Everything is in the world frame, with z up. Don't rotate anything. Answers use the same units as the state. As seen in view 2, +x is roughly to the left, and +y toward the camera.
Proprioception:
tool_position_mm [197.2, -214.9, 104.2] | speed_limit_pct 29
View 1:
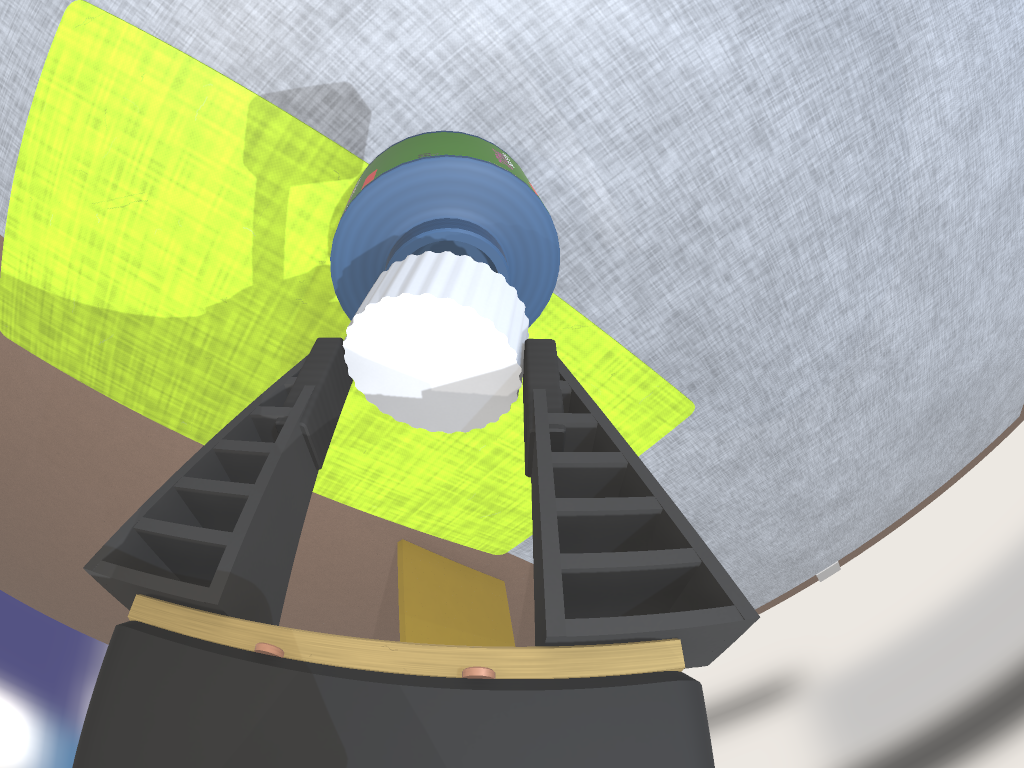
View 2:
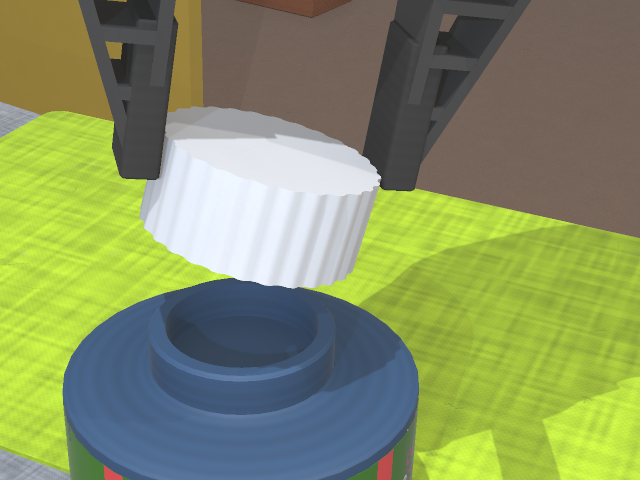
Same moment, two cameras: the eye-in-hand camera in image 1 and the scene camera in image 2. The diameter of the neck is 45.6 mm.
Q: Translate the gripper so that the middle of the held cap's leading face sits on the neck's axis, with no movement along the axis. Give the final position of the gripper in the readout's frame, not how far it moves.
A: [198.7, -216.0, 104.2]
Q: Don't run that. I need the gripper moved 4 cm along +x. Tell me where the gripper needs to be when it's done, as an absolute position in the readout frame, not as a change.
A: [237.2, -214.9, 104.2]
